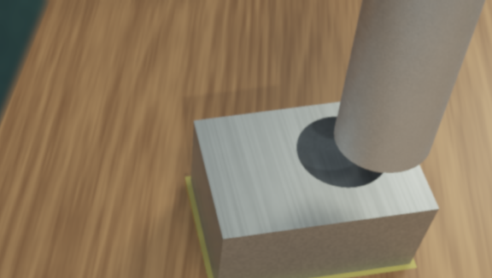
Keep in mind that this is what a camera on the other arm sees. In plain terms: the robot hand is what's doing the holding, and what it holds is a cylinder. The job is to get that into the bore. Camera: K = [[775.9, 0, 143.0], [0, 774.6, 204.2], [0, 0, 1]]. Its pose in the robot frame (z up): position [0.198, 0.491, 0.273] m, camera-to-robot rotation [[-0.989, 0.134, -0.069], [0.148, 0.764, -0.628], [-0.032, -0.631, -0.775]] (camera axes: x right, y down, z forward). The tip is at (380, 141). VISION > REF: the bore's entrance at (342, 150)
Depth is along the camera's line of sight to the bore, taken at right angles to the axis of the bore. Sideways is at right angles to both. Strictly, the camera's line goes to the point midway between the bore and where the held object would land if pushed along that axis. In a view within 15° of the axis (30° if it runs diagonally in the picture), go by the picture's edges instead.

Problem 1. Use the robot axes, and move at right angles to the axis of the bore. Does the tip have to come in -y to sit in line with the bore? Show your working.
Move right ≈ -10.0 mm, along [-0.85, 0.52, -0.04]
Move away from the camera ≈ 9.8 mm, along [-0.52, -0.85, 0.07]
y: -10.0 × 0.52 + 9.8 × -0.85 = -13.5 mm
Answer: yes
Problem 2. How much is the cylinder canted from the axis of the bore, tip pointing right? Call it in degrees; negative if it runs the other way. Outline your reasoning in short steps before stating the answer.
Tip at (380, 141)
30 mm back along its center line: (403, 63)
If it were straight, that would be at (407, 68)
The difference has a component of 5.6 px left
At about 3.99 px/mm, that's 5.6 / 3.99 = 1.4 mm
Its tail end leans asin(1.4 / 30) = 3° that way, so its tip points right
Answer: 3
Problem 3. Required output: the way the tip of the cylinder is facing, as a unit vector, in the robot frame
[-0.01, -0.01, -1.00]
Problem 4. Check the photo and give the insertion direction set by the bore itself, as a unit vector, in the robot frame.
[0.00, -0.08, -1.00]
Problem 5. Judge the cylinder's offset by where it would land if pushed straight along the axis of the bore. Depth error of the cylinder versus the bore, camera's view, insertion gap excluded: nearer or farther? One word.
nearer
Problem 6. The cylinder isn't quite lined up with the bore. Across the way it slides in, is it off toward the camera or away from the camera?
toward
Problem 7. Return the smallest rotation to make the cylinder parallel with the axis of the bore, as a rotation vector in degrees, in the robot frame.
[-4, -1, 0]
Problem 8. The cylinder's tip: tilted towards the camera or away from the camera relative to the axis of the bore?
towards
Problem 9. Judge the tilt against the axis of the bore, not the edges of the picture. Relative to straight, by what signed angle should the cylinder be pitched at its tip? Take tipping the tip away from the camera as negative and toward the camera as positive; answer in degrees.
-3°
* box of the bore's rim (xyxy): [296, 116, 388, 187]
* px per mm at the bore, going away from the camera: 2.4
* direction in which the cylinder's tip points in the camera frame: [0.04, 0.62, 0.78]
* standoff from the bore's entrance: 20.3 mm
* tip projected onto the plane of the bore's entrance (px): (365, 182)
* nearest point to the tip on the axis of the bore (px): (355, 108)
